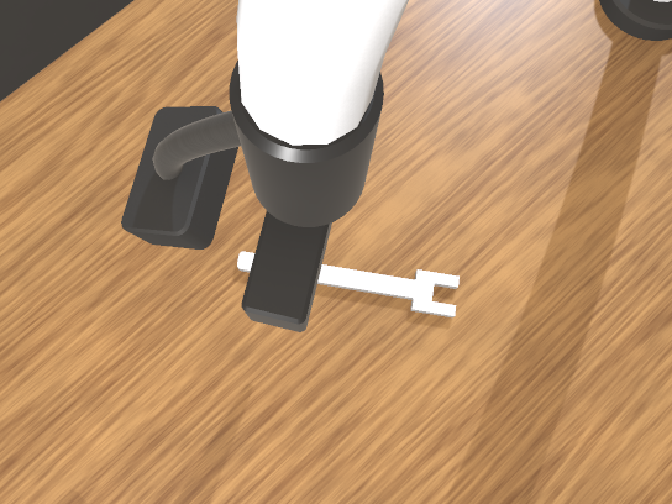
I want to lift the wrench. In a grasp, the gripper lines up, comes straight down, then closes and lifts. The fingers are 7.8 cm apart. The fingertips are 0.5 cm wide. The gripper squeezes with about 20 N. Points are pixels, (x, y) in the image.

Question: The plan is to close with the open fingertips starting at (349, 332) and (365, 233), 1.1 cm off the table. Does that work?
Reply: No
